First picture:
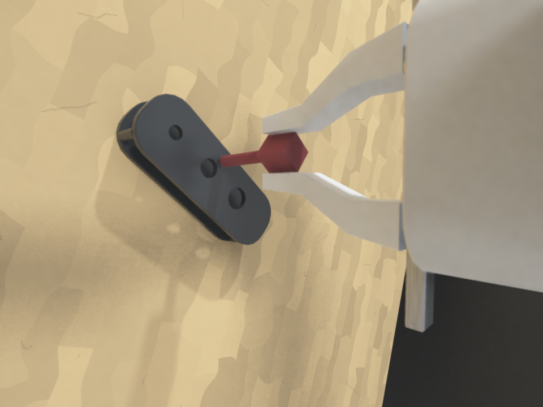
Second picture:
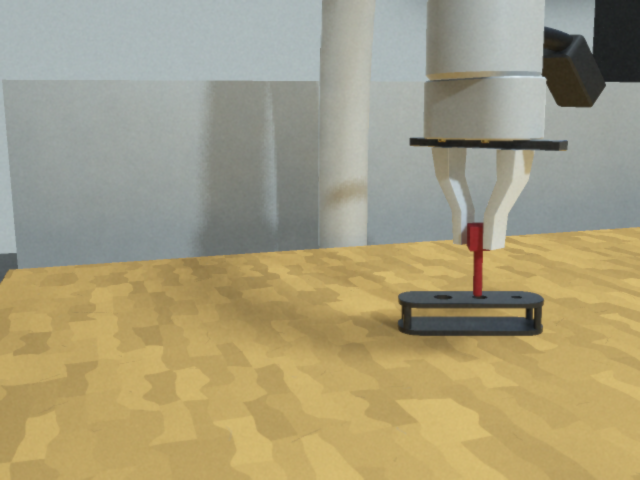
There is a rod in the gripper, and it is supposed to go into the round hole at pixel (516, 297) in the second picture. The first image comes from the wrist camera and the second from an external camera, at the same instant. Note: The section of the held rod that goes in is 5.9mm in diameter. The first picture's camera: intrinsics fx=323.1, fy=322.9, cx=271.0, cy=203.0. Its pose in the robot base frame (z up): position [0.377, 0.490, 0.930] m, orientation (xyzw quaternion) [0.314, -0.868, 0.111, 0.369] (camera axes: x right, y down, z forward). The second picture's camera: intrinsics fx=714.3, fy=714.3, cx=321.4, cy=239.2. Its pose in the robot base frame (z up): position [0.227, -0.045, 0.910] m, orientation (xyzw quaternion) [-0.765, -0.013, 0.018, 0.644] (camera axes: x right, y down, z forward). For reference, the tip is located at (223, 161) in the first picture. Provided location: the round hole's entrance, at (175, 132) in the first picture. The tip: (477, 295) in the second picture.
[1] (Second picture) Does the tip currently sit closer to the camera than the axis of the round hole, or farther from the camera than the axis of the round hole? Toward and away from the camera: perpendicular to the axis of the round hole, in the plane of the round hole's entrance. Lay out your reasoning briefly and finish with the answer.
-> The second picture: tip at (477, 295), round hole at (516, 297)
The first picture: tip at (223, 161), round hole at (175, 132)
Let g be the gap along the axis, d the offset away from the second picture's camera, and s the offset to the right in the second picture
s ≈ -25.0 mm
In the second picture it looks -0.3 mm out along the axis: 0.97 g + 0.24 d + 0.01 s = -0.3
In the first picture it looks 18.9 mm out along the axis: 0.5 g - 0.82 d - 0.29 s = 18.9
Solving: g = 3.0 mm, d = -12.4 mm
=> closer

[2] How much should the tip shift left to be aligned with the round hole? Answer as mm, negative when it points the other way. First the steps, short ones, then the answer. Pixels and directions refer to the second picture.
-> Tip at (477, 295), round hole at (516, 297)
Gap along the axis ≈ 2.9 mm
Pushed straight in, it lands at (477, 299)
Its miss has a component of 39.1 px left
Scale that way ≈ 1.56 px/mm
Offset = 39.1 / 1.56 = 25.1 mm
=> -25.1

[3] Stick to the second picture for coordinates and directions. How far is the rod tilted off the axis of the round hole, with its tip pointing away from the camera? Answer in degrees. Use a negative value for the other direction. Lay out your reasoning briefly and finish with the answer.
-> If it were straight, the rod would be seen about 76° from end-on
It's seen about 72° from end-on
Its tail end leans 76 - 72 = 4° closer to the camera, so its tip points farther from the camera
=> 4
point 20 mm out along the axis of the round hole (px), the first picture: (199, 127)
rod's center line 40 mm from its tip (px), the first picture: (283, 153)
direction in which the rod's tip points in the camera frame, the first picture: [-0.75, 0.00, 0.66]
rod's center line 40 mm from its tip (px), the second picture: (478, 236)
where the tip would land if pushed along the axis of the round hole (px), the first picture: (219, 161)

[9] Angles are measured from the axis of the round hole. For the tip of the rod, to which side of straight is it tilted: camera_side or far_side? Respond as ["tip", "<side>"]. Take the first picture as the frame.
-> ["tip", "camera_side"]

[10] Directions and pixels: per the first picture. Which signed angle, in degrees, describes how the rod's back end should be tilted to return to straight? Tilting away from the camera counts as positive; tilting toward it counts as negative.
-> -4°
